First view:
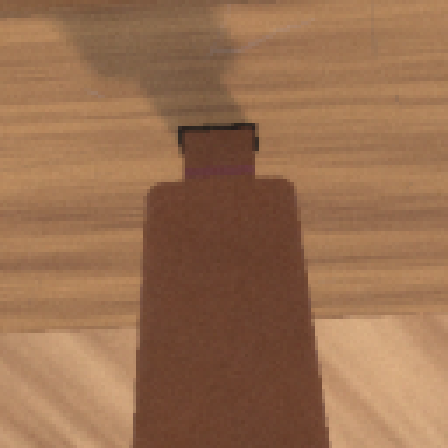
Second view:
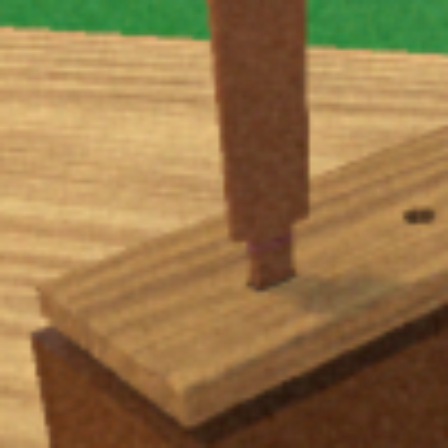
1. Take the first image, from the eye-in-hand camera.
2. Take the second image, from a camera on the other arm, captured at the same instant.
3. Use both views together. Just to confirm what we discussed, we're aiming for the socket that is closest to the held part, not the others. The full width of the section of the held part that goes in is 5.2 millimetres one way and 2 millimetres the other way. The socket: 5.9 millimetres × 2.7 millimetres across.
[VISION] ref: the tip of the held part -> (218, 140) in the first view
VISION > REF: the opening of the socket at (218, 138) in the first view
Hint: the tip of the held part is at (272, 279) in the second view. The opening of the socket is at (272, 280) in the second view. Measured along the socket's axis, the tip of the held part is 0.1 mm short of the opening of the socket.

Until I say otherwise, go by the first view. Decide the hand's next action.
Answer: It's lined up and straight, so push it straight in.
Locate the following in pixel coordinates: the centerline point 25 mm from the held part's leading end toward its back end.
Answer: (227, 380)
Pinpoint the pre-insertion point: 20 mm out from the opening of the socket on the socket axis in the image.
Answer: (225, 322)
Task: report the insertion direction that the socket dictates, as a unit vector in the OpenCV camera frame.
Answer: [0.04, -0.53, 0.85]
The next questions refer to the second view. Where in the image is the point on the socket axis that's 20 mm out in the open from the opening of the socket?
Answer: (263, 118)
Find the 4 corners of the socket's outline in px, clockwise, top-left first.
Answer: (245, 284), (284, 267), (299, 275), (259, 293)
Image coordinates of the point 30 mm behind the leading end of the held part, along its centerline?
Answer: (258, 26)
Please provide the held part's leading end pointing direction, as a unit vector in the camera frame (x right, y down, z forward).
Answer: [0.07, 0.82, 0.57]
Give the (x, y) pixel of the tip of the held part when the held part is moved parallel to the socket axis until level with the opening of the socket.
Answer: (272, 280)
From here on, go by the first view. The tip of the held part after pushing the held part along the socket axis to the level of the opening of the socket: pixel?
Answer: (218, 138)
